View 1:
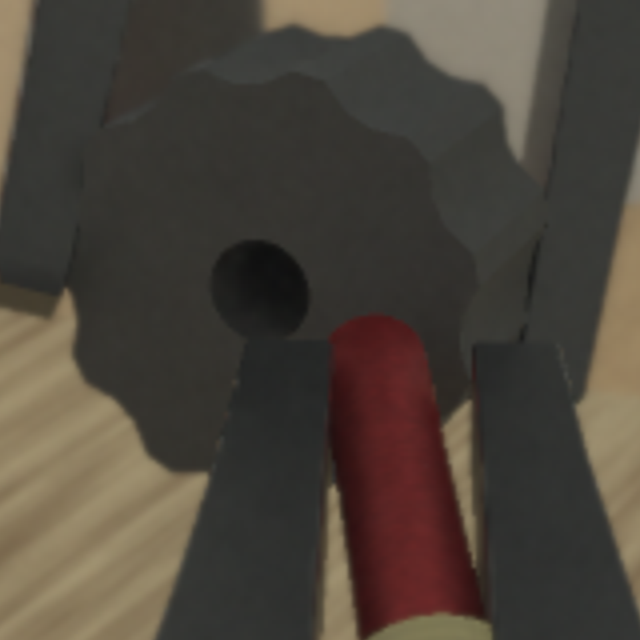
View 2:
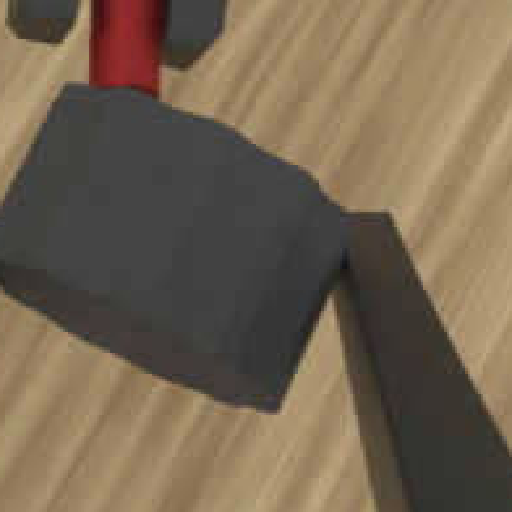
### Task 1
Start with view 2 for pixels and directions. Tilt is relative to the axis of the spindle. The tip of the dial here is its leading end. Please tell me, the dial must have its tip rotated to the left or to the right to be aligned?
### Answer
To the left.
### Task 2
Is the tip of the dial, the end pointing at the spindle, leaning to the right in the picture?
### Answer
Yes
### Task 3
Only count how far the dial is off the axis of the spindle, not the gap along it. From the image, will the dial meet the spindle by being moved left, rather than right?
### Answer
Yes
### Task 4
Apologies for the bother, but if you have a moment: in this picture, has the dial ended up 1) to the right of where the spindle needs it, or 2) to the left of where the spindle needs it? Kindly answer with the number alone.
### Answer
1
